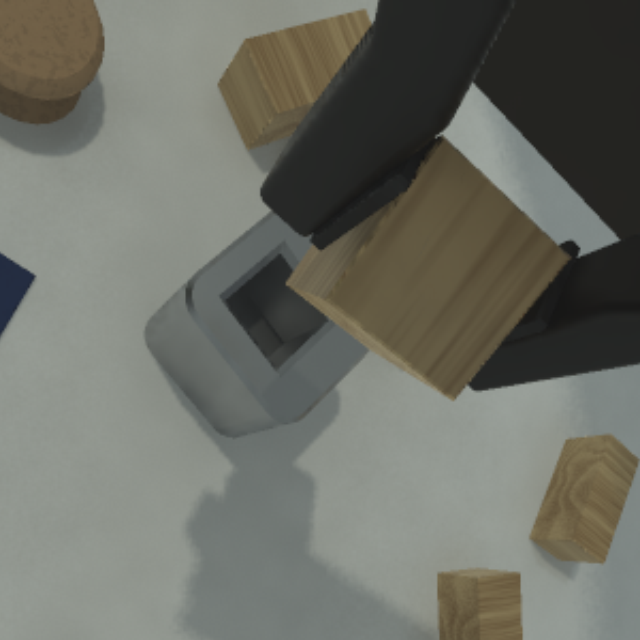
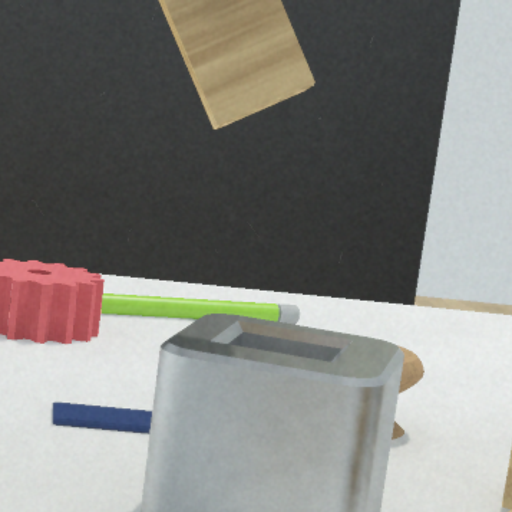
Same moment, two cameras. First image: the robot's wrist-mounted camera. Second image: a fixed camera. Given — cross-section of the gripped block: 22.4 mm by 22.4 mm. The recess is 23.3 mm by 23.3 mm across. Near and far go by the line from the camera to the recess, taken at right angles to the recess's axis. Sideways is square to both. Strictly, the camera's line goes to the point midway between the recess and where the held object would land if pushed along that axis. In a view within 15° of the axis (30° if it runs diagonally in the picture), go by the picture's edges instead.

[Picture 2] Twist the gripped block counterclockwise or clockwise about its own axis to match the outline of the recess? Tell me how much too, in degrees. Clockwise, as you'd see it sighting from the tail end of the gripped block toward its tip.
clockwise, 17°
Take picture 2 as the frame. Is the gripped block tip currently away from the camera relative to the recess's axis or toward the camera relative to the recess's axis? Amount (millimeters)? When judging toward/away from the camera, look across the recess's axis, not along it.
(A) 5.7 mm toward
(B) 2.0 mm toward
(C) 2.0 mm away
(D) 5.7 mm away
C
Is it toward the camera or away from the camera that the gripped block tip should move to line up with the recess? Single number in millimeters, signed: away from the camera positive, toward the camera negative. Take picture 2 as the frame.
-2.0
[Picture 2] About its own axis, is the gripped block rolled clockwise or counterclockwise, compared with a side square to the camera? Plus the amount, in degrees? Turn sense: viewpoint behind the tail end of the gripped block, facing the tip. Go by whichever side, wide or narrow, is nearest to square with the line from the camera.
counterclockwise, 5°
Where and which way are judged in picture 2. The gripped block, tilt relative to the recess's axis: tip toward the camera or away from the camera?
toward
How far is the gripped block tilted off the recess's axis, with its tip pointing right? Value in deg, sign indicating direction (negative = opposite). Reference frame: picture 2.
+31
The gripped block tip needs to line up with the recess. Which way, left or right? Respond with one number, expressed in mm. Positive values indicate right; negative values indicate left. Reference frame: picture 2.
+11.2
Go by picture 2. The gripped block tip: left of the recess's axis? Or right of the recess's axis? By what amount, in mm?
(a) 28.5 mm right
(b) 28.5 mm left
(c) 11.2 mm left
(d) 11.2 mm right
c
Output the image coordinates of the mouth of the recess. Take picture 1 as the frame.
[282, 308]
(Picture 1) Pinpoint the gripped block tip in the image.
[362, 270]
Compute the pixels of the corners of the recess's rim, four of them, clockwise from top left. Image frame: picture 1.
[228, 298], [283, 250], [332, 318], [281, 367]
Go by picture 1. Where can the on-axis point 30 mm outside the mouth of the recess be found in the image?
[341, 272]
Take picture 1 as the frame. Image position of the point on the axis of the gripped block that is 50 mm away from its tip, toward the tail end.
[443, 278]
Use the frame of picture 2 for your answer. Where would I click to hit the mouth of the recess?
[283, 340]
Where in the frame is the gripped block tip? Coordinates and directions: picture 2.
[263, 107]
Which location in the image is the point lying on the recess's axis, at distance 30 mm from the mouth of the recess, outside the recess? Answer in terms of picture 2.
[302, 206]
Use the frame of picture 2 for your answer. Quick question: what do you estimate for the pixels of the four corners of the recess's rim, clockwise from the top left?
[220, 340], [244, 323], [343, 340], [326, 359]
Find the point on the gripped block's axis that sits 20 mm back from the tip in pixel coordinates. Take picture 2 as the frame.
[226, 21]
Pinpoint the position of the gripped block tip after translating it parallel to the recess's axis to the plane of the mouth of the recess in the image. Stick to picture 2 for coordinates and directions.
[234, 332]
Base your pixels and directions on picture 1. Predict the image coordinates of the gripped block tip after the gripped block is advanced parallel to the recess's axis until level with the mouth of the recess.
[256, 333]
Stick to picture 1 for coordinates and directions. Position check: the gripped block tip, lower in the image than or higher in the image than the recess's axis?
lower
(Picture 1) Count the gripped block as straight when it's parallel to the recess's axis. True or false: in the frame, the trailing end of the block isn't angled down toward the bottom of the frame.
False
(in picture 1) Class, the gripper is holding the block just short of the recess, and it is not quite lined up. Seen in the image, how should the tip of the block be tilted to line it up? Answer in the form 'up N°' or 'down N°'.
down 7°
